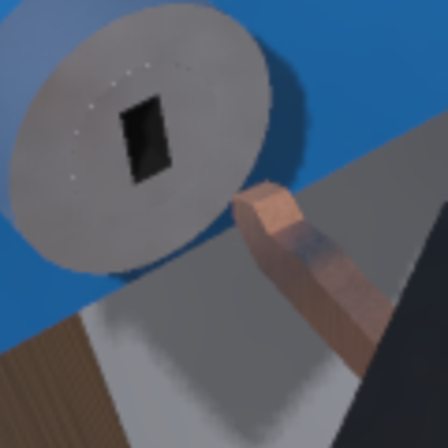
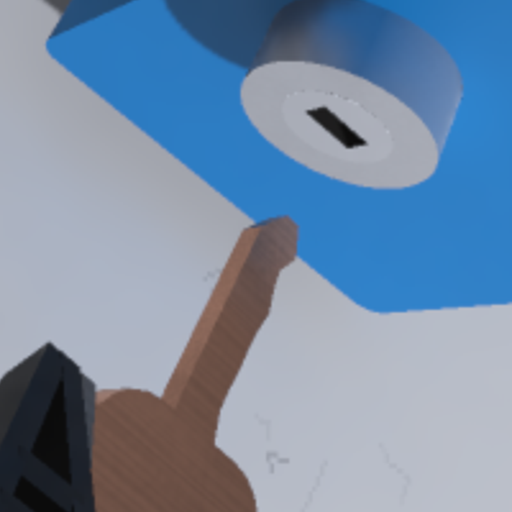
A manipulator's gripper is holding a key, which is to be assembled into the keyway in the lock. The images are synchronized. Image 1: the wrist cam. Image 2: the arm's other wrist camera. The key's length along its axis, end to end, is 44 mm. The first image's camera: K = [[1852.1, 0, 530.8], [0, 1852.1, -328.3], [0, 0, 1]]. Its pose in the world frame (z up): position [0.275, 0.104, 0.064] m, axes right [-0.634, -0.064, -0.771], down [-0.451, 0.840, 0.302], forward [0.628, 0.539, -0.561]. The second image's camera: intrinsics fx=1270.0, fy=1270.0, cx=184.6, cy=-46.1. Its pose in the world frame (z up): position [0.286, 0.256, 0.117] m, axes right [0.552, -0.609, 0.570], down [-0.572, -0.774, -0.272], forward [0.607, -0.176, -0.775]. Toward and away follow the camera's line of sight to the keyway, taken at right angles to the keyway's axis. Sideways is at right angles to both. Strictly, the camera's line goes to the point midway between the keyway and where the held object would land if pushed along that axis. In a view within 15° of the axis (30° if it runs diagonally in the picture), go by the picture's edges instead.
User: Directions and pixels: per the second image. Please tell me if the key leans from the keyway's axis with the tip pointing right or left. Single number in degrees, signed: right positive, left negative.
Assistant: 2

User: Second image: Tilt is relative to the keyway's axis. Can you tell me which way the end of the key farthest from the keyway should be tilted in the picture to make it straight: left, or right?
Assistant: Right

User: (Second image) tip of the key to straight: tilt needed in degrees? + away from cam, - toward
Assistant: -4°

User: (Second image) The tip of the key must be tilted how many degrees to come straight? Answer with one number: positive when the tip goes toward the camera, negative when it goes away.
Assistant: +4°

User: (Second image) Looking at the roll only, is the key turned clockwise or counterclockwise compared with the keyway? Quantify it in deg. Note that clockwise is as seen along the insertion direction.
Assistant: 3° clockwise

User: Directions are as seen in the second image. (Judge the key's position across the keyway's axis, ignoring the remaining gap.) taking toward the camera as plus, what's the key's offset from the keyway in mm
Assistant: -2 mm

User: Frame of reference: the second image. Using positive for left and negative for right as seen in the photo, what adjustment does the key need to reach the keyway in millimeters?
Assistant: -1 mm

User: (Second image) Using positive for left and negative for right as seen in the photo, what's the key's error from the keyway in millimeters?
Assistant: +1 mm
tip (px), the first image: (250, 199)
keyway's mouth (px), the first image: (145, 139)
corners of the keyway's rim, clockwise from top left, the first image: (118, 112), (158, 92), (172, 166), (133, 186)
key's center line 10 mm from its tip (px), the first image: (324, 278)
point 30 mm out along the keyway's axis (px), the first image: (376, 351)
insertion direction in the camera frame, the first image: [-0.63, -0.26, 0.73]
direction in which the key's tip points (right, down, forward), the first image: [-0.61, -0.32, 0.73]
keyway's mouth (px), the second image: (336, 127)
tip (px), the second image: (283, 222)
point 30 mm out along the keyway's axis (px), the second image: (224, 393)
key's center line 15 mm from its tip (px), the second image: (222, 353)
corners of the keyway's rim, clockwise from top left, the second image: (304, 111), (325, 105), (369, 143), (347, 148)
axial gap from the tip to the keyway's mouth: 11 mm
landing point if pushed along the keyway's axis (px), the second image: (323, 130)
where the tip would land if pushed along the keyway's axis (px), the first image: (170, 128)

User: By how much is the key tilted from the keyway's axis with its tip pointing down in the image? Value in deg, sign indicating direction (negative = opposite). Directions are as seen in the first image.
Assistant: -4

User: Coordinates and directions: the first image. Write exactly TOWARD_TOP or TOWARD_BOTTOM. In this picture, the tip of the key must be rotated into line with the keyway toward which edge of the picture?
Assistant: TOWARD_BOTTOM
